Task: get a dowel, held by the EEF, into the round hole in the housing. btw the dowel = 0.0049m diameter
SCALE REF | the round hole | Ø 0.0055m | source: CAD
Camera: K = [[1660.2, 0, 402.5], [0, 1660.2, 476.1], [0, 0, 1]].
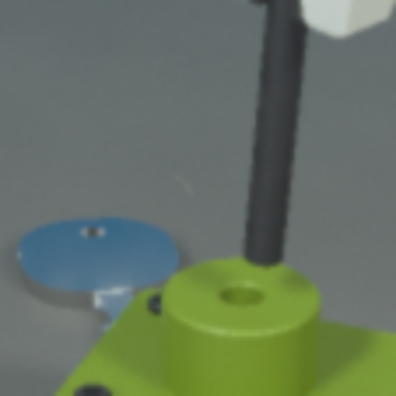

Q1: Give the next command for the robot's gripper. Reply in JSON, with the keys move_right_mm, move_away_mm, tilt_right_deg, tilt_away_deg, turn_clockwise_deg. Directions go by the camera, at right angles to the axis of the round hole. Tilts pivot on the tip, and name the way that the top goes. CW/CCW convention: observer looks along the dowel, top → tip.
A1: {"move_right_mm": -2.5, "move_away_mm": 2.7, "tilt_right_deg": -4, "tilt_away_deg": -2, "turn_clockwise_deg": 0}
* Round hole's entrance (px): (241, 293)
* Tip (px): (262, 259)
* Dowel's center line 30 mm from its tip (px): (287, 18)
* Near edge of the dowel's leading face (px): (262, 268)
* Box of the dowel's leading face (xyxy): [242, 250, 282, 268]
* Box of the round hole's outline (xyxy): [219, 283, 263, 304]
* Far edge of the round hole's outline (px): (242, 283)
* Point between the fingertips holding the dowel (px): (295, 6)
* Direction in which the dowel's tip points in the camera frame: [-0.14, 0.84, 0.53]
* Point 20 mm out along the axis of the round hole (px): (245, 145)
